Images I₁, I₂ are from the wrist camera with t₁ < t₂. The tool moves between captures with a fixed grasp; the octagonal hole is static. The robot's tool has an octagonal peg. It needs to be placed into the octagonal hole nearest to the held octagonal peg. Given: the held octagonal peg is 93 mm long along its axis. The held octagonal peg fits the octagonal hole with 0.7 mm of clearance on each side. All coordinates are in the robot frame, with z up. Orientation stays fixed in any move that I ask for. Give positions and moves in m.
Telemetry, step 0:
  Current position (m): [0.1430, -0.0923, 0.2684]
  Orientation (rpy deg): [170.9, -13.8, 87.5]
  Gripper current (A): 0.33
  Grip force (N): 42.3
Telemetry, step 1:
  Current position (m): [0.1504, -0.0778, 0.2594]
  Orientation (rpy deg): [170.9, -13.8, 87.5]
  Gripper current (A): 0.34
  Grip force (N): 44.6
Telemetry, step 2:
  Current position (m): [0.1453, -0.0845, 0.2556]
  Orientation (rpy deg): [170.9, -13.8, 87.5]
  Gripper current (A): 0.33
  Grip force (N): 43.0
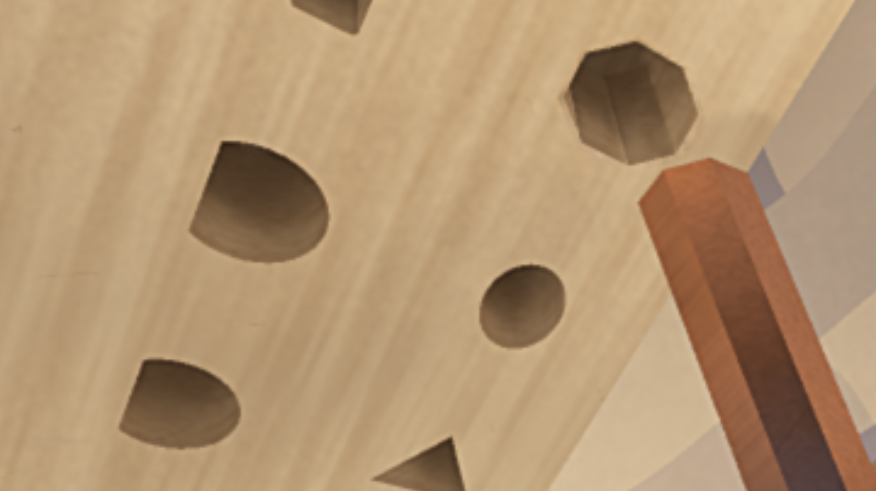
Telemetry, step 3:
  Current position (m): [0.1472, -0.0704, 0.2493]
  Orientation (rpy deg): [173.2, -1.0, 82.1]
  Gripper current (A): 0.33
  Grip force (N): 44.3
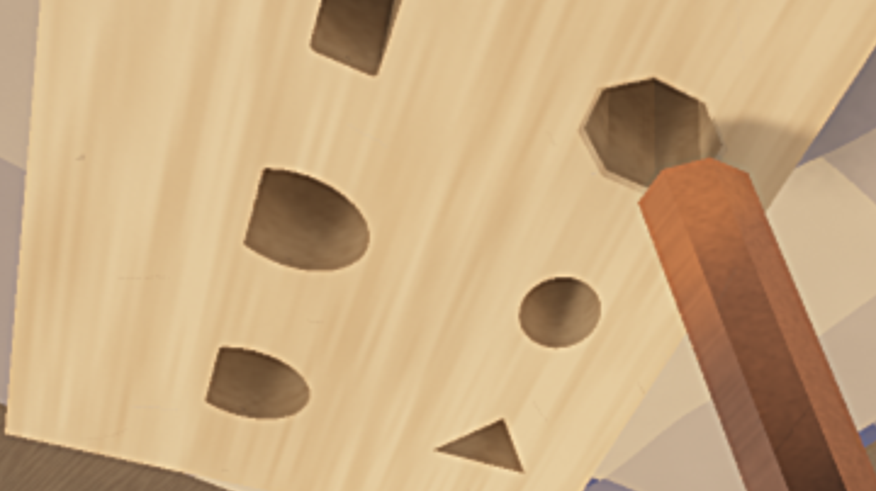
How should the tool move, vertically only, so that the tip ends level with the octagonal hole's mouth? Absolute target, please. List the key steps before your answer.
Now at [0.1472, -0.0704, 0.2493]
Move by [0.0000, 0.0000, -0.0082]
x: 0.1472 + 0.0000 = 0.1472
y: -0.0704 + 0.0000 = -0.0704
z: 0.2493 - 0.0082 = 0.2411
So: [0.1472, -0.0704, 0.2411]
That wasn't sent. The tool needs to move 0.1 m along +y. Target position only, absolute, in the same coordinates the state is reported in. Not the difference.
[0.1472, 0.0296, 0.2493]
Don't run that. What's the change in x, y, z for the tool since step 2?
[0.0019, 0.0141, -0.0063]
